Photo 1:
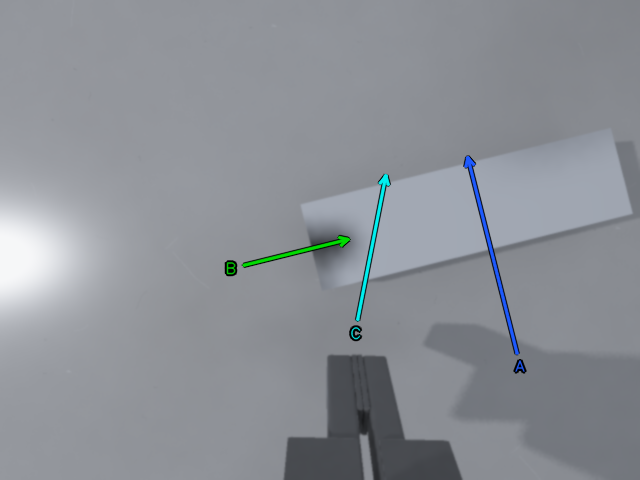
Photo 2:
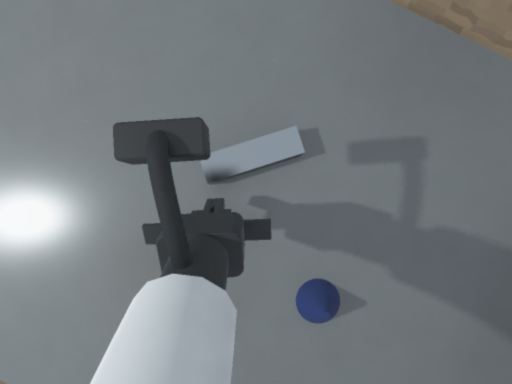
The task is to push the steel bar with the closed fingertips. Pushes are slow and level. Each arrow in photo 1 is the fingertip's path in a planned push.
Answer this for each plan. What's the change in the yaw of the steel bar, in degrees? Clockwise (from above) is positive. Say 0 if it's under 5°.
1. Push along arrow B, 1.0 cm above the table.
0
